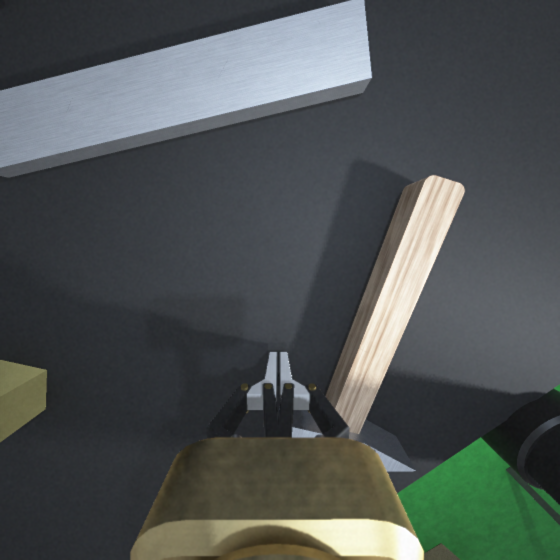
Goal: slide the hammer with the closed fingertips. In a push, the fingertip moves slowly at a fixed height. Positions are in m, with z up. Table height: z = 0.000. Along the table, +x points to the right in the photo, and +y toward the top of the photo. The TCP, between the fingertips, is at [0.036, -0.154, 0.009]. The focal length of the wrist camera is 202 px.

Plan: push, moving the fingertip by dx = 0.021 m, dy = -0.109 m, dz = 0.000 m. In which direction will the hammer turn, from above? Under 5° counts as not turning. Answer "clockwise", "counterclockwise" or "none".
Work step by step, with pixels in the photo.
The push goes from [278, 358] to [300, 459].
In the photo, it goes mostly down.
The center of mass is at [335, 424]. Projected to the push's height, it's at [333, 417].
The push's line passes left of the center of mass.
Pushing down, left of the center of mass, turns it counterclockwise.
Answer: counterclockwise
